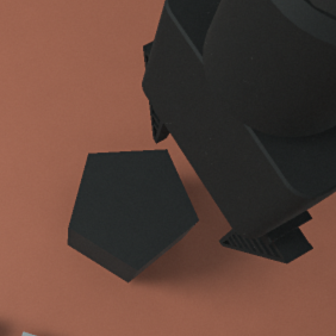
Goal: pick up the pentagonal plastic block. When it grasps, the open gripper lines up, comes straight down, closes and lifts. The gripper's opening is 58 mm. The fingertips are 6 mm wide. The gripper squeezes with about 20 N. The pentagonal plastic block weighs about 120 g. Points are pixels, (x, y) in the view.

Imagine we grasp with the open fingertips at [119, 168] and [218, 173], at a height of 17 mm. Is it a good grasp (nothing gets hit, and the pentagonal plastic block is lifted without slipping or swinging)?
No
